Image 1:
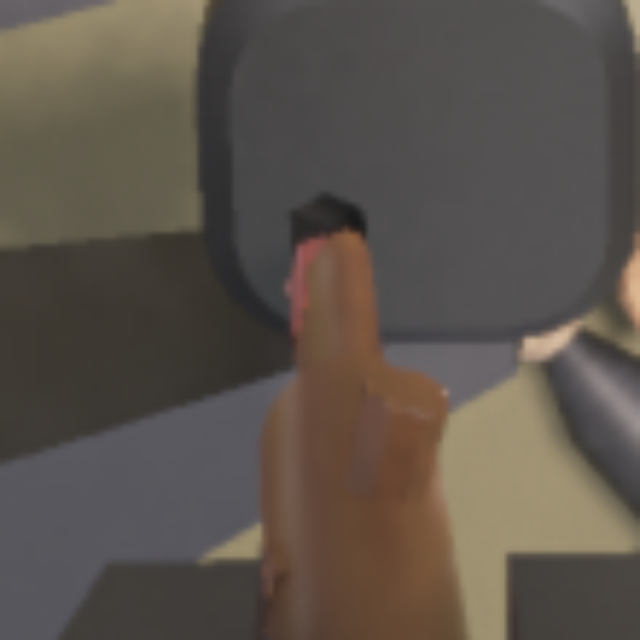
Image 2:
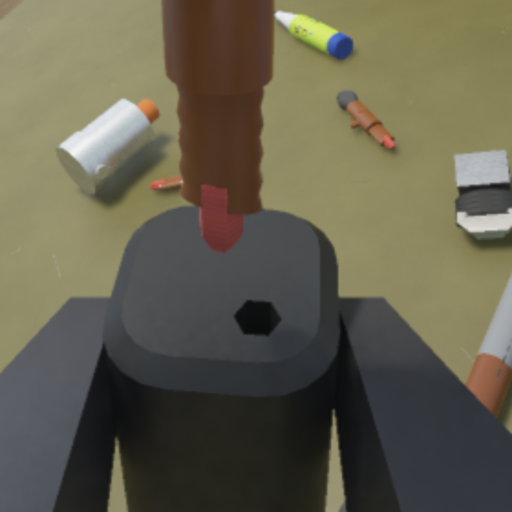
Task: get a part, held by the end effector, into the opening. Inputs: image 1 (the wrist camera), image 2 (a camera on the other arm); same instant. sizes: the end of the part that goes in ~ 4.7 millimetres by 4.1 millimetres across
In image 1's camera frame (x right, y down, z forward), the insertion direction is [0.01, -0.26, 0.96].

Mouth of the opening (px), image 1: [327, 231]
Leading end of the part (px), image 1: [327, 252]
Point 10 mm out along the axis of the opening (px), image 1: [326, 310]
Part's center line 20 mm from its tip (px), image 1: [346, 441]
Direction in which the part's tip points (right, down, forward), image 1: [-0.04, -0.26, 0.96]
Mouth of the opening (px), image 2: [257, 317]
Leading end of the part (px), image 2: [221, 245]
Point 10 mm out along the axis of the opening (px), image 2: [257, 250]
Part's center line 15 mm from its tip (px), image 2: [219, 122]
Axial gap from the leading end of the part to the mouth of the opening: 10.2 mm
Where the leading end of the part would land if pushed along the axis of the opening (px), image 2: [223, 314]
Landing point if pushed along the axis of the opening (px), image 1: [328, 175]
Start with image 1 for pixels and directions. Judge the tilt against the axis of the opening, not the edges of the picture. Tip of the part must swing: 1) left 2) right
2
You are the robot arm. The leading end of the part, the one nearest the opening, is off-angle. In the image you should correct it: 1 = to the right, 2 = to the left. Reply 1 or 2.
1
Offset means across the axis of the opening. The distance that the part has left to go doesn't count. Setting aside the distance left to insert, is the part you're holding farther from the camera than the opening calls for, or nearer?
Nearer
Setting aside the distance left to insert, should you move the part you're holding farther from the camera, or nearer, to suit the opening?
Farther
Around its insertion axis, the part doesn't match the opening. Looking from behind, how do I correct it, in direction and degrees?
Counter-clockwise by 14°
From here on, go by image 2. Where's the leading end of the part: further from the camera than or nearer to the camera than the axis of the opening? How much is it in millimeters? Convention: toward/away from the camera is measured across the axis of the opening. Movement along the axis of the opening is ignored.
0.5 mm further
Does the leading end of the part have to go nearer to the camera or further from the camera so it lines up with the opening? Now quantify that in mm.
0.5 mm nearer
